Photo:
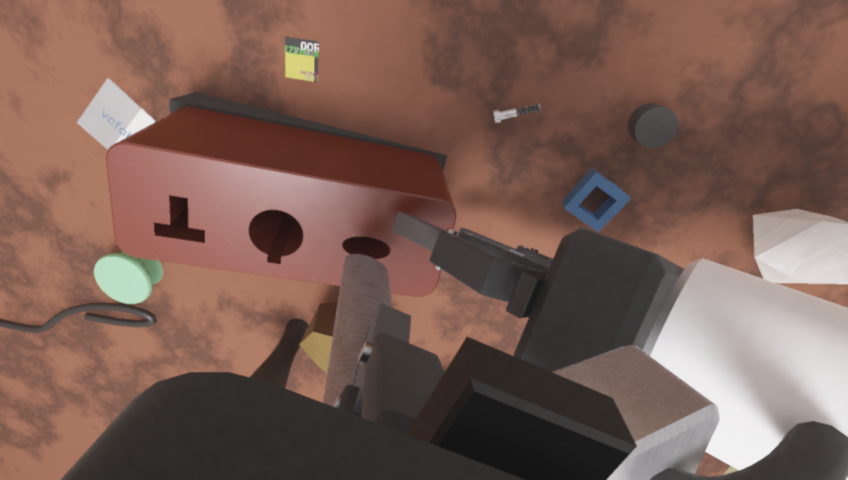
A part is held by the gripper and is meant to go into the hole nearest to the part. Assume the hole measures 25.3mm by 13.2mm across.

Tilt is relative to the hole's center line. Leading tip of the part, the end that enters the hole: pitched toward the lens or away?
Away

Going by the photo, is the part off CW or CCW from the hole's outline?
It's off 13° CW.

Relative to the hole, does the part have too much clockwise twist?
Yes.

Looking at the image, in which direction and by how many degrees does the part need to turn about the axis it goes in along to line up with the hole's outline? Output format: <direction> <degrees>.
counterclockwise 13

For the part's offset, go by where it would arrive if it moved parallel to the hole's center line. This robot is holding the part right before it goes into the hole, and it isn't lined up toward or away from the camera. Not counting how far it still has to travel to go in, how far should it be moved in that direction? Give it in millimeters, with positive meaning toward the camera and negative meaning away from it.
-1.6 mm

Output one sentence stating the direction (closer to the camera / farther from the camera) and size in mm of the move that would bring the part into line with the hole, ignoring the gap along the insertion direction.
Move it 1.6 mm farther from the camera.

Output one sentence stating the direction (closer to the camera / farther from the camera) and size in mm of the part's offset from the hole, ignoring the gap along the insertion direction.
The part is 1.6 mm closer to the camera.
